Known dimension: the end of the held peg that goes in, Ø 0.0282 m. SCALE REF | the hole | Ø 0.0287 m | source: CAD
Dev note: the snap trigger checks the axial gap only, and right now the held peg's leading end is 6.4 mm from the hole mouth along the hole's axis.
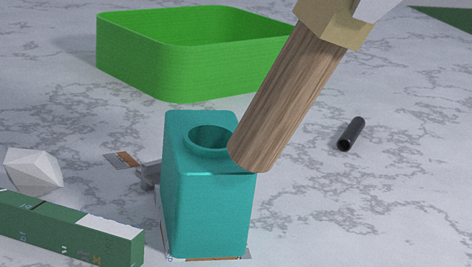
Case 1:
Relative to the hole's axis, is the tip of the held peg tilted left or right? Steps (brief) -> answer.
Tip at [248, 157]
50 mm back along its center line: [290, 88]
If it were straight, that would be at [259, 75]
The difference has a component of 31.4 px right
At about 1.92 px/mm, that's 31.4 / 1.92 = 16.4 mm
Its rear end leans asin(16.4 / 50) = 19° that way, so its tip points left
Answer: left

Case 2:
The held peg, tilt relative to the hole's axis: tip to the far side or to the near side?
far side

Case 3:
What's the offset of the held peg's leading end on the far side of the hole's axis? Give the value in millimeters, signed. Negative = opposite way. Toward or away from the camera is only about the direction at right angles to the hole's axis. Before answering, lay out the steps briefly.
Tip at [248, 157], hole at [211, 136]
Gap along the axis ≈ 6.4 mm
Pushed straight in, it lands at [246, 167]
Its miss has a component of 25.9 px to the near side
Scale that way ≈ 0.87 px/mm
Offset = 25.9 / 0.87 = 29.8 mm
Answer: -29.8

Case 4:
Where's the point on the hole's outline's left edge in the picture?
[188, 133]

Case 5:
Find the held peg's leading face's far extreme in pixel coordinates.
[249, 145]

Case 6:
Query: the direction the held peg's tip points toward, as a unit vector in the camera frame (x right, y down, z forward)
[-0.43, 0.73, 0.53]

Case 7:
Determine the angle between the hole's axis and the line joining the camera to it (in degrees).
61°

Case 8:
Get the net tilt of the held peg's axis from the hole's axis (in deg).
20°
